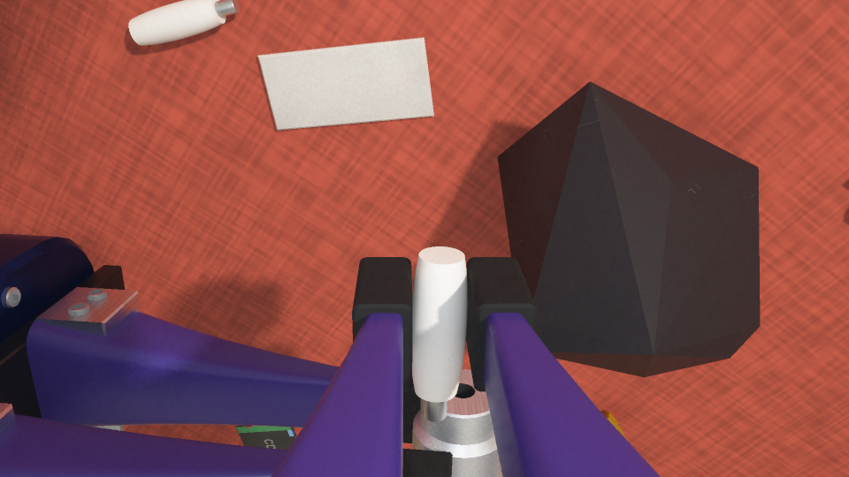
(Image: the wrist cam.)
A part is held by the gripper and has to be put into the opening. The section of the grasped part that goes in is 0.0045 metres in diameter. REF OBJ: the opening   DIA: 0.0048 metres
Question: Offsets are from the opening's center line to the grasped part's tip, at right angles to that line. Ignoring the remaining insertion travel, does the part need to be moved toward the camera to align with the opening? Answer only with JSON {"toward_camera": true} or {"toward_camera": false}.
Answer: {"toward_camera": false}
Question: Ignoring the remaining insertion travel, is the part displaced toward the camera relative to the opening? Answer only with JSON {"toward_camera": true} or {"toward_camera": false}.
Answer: {"toward_camera": true}
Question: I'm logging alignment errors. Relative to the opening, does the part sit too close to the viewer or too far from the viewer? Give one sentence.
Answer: It sits too close to the viewer.
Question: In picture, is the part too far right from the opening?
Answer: No
